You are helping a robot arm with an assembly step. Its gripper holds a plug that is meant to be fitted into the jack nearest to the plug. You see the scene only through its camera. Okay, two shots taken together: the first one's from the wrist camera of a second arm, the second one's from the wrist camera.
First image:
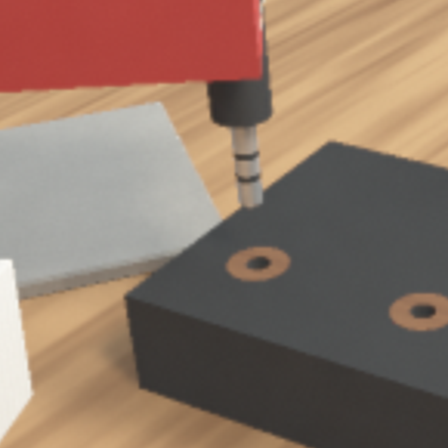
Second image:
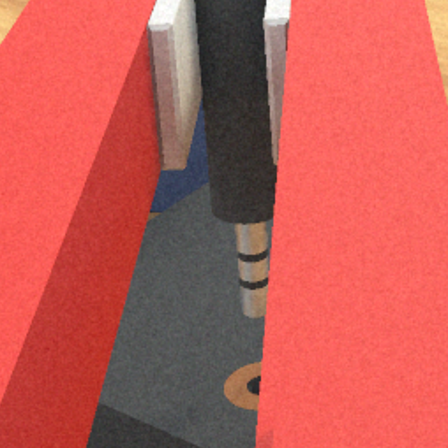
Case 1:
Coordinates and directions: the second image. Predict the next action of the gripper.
It's lined up and straight, so push it straight in.
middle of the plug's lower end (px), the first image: (251, 203)
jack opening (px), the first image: (258, 263)
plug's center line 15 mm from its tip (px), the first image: (241, 107)
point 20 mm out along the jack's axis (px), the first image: (245, 140)
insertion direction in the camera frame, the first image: [0.02, 0.85, 0.52]
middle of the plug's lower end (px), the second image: (257, 312)
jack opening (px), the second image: (262, 385)
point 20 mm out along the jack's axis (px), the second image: (250, 236)
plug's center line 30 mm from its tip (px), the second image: (239, 74)
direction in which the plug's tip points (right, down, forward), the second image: [0.04, 0.95, 0.30]
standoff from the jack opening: 10.1 mm
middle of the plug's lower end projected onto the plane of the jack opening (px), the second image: (262, 386)
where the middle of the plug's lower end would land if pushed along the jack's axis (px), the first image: (257, 263)
